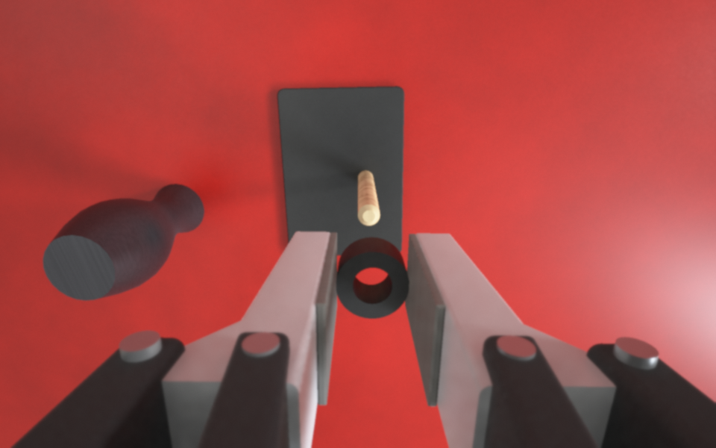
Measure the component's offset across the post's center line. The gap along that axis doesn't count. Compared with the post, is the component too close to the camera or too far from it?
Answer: Too far
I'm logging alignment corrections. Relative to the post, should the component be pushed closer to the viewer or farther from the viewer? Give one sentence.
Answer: It should be pushed closer to the viewer.
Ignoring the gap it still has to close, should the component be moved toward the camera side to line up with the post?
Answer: Yes
